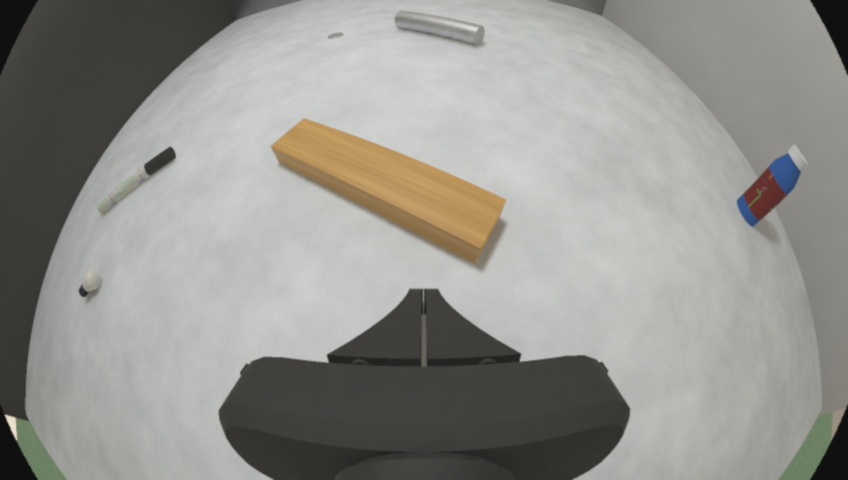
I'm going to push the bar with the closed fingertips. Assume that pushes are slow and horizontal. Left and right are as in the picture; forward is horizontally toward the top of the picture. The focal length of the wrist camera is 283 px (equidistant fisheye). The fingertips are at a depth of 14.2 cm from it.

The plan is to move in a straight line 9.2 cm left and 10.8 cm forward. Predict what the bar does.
It slides, and turns clockwise by about 10° (seen from above).

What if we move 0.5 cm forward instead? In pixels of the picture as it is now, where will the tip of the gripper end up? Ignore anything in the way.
[423, 283]
